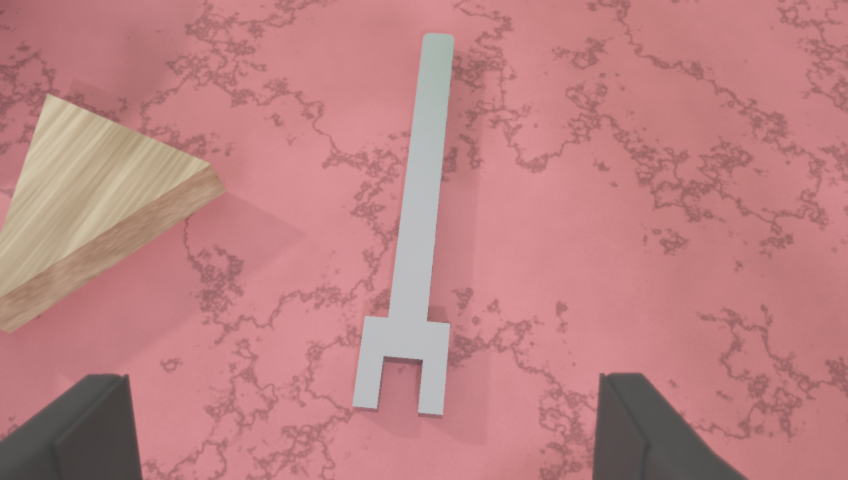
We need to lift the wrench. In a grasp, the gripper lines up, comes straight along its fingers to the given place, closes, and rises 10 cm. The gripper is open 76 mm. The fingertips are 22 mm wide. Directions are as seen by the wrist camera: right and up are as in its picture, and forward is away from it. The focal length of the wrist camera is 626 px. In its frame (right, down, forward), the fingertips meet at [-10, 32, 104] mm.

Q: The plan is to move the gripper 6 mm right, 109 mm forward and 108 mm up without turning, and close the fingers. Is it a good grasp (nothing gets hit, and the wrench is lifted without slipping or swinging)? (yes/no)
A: no

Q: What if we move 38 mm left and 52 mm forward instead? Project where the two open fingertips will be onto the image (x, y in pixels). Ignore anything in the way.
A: [81, 369] and [386, 368]

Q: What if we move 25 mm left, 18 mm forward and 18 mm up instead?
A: [52, 315] and [443, 314]

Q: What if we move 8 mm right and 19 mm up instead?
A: [188, 320] and [646, 318]

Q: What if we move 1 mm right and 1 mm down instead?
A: [141, 441] and [599, 439]

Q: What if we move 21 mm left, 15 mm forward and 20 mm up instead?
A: [61, 304] and [461, 302]
